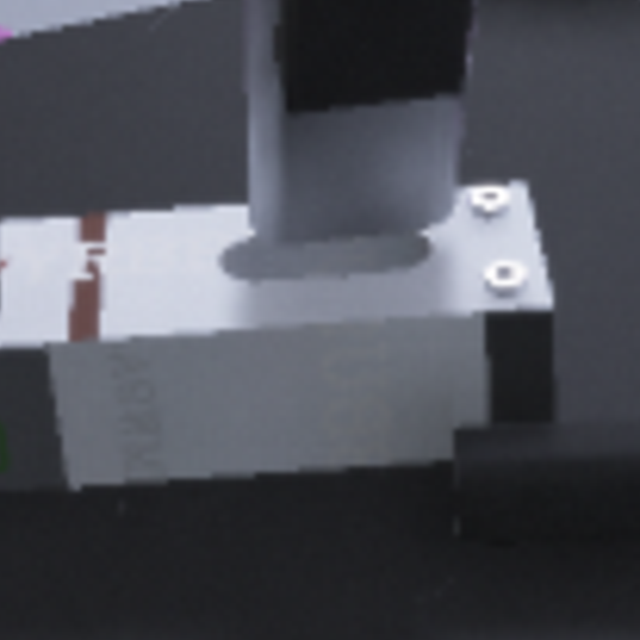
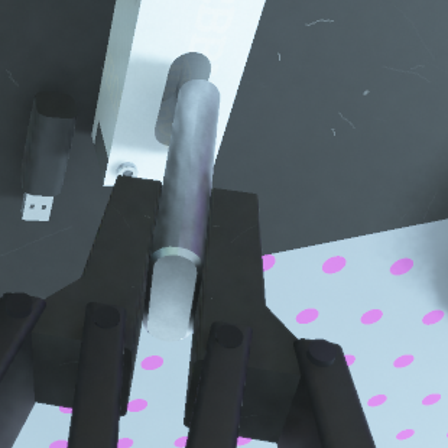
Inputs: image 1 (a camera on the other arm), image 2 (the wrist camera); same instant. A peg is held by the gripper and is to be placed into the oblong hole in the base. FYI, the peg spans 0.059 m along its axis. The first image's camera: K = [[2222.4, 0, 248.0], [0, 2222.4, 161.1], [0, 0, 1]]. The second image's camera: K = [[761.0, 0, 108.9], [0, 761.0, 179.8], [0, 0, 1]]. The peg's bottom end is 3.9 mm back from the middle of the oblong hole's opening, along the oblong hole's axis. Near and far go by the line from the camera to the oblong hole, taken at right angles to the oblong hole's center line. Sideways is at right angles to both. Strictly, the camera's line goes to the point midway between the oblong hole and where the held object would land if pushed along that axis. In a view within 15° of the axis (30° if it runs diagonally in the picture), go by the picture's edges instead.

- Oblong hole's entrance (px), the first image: (324, 253)
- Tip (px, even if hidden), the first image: (351, 212)
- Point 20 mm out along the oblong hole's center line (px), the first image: (315, 124)
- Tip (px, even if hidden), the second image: (195, 123)
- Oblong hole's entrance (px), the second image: (182, 101)
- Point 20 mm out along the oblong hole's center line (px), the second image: (201, 148)
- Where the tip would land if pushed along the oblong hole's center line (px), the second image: (191, 114)
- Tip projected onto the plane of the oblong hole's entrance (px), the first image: (352, 236)

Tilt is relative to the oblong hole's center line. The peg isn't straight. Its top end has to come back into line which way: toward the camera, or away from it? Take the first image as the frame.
away

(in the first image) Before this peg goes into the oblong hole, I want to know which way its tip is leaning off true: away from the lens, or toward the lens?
Away from the lens

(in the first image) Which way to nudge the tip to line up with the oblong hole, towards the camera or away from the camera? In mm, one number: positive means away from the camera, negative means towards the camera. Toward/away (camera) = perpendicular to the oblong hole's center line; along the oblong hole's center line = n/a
-3.6

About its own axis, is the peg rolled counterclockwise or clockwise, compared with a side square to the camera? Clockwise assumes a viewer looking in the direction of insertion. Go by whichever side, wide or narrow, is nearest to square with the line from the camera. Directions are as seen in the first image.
Counterclockwise

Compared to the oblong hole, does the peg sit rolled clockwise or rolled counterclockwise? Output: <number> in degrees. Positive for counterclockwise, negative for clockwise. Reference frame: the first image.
7

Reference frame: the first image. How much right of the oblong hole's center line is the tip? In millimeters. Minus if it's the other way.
3.8

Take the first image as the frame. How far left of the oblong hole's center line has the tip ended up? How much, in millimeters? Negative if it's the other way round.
-3.8

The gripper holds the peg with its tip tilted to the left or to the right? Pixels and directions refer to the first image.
The tip is tilted to the left.

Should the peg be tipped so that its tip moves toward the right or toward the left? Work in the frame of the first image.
Its tip should move toward the right.
